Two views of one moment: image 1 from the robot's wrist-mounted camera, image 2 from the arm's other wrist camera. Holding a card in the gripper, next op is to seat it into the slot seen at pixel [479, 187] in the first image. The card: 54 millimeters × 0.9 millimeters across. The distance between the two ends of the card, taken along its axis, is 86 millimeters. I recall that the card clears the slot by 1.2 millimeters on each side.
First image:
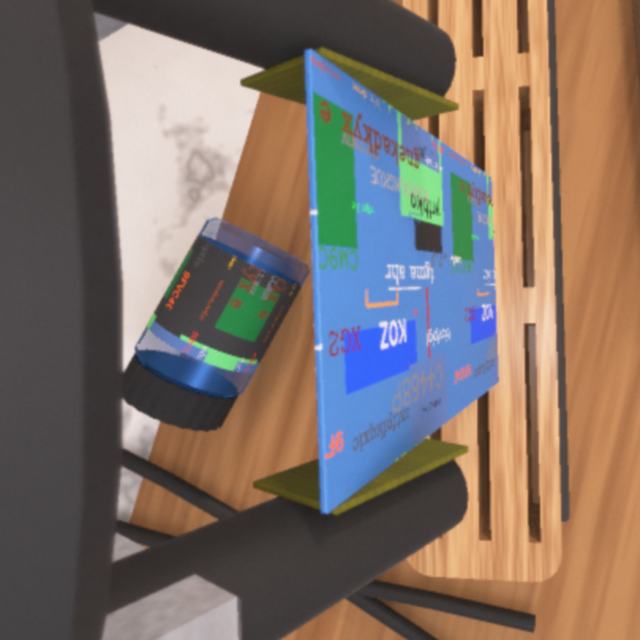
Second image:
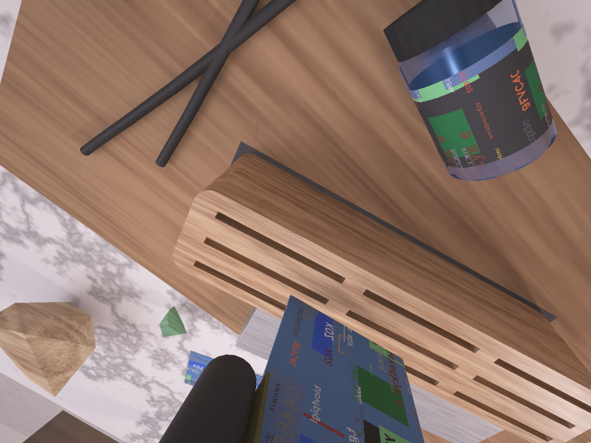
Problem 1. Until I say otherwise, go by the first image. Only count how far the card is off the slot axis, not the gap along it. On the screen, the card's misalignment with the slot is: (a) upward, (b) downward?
(b) downward
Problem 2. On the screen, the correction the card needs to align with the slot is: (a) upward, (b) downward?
(a) upward
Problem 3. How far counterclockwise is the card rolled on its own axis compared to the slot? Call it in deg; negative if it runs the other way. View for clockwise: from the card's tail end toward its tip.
0
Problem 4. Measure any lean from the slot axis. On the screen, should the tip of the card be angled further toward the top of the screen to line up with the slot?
No
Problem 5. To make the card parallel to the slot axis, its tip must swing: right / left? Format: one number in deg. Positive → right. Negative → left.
-8
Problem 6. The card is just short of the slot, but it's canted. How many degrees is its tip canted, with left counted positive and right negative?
-8°
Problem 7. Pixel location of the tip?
(493, 279)
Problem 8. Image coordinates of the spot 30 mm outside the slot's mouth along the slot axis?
(463, 151)
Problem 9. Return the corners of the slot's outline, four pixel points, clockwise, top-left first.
(472, 90), (483, 89), (487, 288), (475, 288)
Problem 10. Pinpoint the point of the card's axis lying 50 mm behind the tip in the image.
(426, 280)
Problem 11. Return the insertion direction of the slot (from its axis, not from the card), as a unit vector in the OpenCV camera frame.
[0.15, 0.09, 0.98]
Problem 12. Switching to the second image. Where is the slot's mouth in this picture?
(403, 340)
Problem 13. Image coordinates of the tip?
(346, 327)
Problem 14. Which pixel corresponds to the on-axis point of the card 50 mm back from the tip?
(347, 436)
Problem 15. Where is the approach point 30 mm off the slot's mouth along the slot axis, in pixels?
(418, 407)
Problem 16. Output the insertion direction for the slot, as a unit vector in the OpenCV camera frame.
[0.12, -0.44, 0.89]
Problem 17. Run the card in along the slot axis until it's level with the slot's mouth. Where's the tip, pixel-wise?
(346, 320)
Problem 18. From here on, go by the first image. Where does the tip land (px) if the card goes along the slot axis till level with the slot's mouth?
(495, 281)
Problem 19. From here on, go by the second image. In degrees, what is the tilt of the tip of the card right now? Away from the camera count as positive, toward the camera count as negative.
+10°
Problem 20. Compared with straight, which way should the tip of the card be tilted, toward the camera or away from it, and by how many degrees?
Toward the camera, 10°
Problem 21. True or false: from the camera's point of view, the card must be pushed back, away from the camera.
True
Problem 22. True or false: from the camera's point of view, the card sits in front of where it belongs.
True
